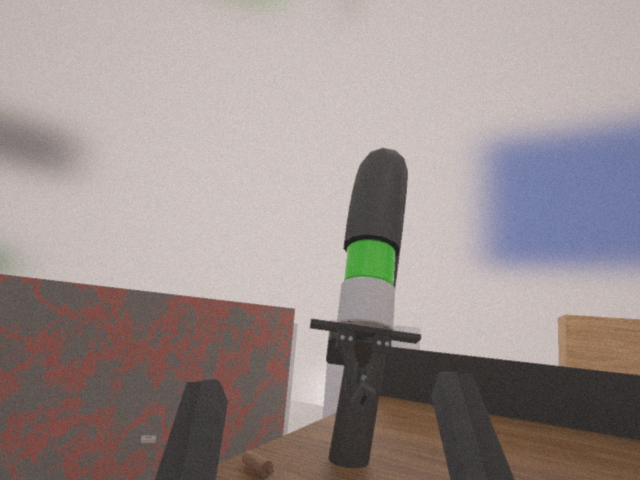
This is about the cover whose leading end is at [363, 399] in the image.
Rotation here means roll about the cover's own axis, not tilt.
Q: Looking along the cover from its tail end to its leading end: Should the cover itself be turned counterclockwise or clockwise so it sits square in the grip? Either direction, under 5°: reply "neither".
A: Clockwise
